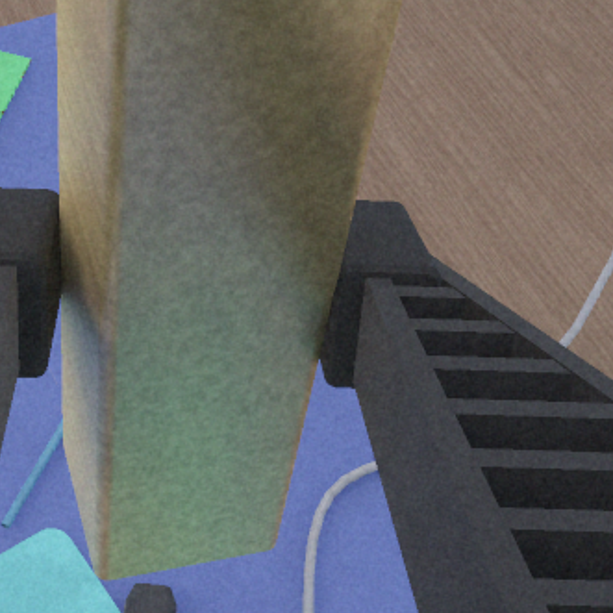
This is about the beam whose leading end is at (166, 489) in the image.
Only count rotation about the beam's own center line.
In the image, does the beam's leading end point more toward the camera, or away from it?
Away
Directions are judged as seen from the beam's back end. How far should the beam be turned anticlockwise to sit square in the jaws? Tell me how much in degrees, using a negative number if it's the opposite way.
-15
